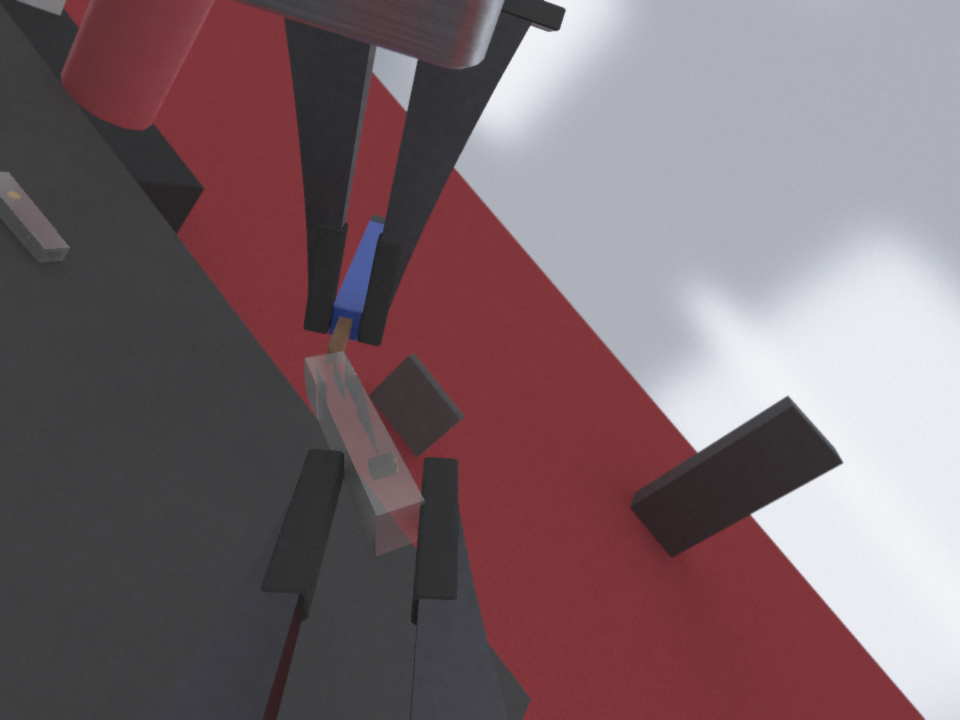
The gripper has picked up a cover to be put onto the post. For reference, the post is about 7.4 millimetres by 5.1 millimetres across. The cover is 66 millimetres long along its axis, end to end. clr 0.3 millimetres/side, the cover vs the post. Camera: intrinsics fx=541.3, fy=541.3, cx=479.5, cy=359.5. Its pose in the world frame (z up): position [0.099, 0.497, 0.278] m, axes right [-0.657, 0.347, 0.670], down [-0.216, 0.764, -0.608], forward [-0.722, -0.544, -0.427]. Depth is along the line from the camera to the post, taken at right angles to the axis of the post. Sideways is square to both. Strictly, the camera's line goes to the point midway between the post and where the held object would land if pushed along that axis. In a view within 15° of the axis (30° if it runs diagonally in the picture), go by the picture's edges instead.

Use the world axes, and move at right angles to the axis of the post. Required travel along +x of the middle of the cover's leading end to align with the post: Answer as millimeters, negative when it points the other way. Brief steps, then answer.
Move right ≈ 0.7 mm, along [-0.85, 0.44, 0.30]
Move farther from the camera ≈ 4.1 mm, along [-0.24, 0.17, -0.95]
x: 0.7 × -0.85 + 4.1 × -0.24 = -1.6 mm
Answer: -1.6

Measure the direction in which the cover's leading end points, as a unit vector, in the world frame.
[-0.05, -0.97, -0.26]

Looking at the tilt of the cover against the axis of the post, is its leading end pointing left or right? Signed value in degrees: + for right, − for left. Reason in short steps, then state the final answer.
Leading end at (325, 372)
50 mm back along its center line: (377, 482)
If it were straight, that would be at (282, 485)
The difference has a component of 88.8 px right
At about 3.92 px/mm, that's 88.8 / 3.92 = 22.7 mm
Its back end leans asin(22.7 / 50) = 27° that way, so its leading end points left
Answer: -27

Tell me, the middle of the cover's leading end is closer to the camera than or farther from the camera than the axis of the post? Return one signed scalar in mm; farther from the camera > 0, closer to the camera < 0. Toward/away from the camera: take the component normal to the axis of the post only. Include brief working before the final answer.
Leading end at (325, 372), post at (333, 357)
Gap along the axis ≈ 15.7 mm
Pushed straight on, it lands at (334, 347)
Its miss has a component of 9.6 px closer to the camera
Scale that way ≈ 2.32 px/mm
Offset = 9.6 / 2.32 = 4.1 mm
Answer: -4.1

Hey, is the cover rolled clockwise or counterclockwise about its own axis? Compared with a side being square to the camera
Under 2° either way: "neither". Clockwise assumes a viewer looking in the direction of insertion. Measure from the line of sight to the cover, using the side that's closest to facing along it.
clockwise

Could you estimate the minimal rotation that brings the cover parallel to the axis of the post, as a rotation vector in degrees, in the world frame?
[-11, 7, -24]

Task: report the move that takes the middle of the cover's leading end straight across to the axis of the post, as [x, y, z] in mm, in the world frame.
[-1.6, 1.0, -3.7]

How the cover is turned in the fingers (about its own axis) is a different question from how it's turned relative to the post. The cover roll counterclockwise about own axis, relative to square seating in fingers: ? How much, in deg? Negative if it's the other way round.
-1

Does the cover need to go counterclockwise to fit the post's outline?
No

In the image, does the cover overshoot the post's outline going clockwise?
No.

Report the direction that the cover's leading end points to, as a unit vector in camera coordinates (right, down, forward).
[-0.47, -0.57, 0.67]

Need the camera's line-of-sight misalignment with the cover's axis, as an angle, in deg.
40

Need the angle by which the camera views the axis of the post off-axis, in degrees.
35
